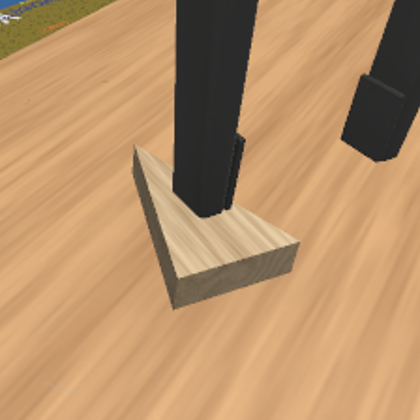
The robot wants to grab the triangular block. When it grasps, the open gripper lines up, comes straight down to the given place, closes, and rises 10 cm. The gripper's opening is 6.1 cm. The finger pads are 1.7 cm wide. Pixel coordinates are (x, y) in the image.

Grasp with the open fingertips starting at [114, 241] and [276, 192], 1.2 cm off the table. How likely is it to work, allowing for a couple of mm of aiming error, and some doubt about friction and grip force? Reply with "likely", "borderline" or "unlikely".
borderline
